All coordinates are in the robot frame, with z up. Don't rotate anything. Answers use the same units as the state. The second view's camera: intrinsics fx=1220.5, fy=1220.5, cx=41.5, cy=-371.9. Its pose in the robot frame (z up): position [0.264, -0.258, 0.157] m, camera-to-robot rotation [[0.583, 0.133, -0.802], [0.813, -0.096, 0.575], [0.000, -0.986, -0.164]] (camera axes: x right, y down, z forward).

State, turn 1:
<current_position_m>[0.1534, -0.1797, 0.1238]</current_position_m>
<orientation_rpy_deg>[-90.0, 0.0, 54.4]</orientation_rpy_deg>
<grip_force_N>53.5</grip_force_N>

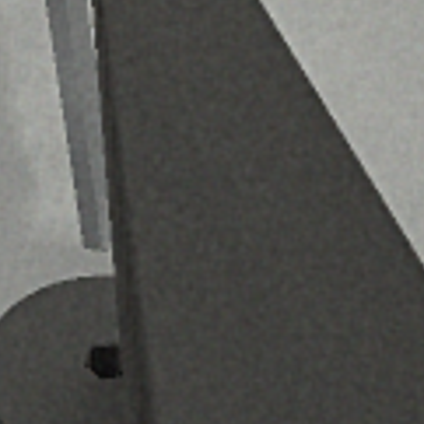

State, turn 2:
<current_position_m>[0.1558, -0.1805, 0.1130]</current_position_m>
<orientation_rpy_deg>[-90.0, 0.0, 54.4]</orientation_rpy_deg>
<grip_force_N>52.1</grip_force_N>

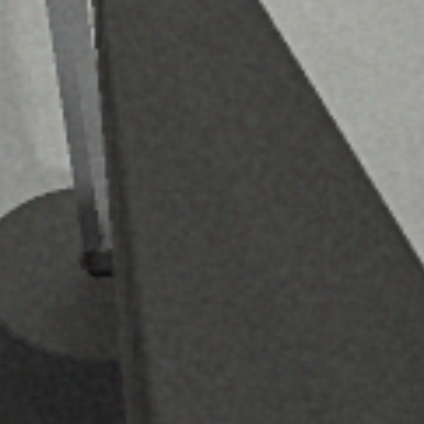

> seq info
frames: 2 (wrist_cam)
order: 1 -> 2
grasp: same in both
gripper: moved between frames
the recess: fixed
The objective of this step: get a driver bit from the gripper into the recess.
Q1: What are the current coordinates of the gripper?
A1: [0.1558, -0.1805, 0.1130]
